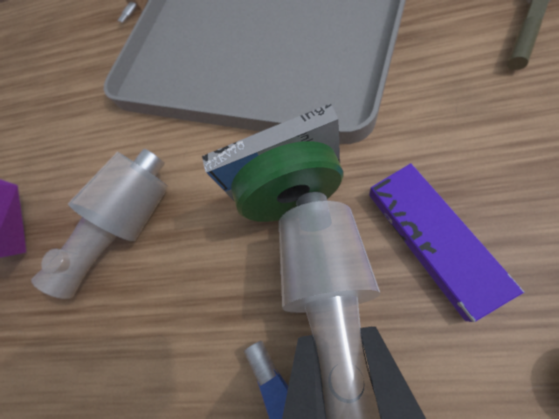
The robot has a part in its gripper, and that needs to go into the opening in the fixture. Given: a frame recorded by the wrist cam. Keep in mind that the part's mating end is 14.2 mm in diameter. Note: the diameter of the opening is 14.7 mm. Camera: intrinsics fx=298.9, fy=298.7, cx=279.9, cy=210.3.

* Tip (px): [311, 199]
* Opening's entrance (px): [293, 194]
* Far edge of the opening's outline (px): [296, 200]
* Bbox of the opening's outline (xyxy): [277, 185, 309, 202]
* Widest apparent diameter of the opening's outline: 33 px
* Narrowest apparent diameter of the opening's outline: 14 px
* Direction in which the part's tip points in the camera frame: [-0.12, -0.88, 0.46]
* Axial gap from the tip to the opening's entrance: 1.6 mm
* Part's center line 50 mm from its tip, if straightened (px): [353, 306]
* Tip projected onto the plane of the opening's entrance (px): [310, 196]
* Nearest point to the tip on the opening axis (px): [294, 197]
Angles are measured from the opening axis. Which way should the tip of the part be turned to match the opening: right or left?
Left
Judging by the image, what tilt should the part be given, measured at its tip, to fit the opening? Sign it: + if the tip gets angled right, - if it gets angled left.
-10°
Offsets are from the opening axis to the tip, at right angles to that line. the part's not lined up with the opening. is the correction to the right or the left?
to the left
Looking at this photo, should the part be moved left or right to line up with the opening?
It should be moved left.
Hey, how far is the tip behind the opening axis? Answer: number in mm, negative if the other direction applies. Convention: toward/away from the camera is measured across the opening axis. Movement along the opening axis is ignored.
9.9
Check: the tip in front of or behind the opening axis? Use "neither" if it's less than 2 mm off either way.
Behind
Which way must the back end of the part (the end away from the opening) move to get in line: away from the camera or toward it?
Away from the camera
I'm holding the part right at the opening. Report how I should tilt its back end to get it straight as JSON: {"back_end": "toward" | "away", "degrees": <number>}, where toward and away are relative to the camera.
{"back_end": "away", "degrees": 7}
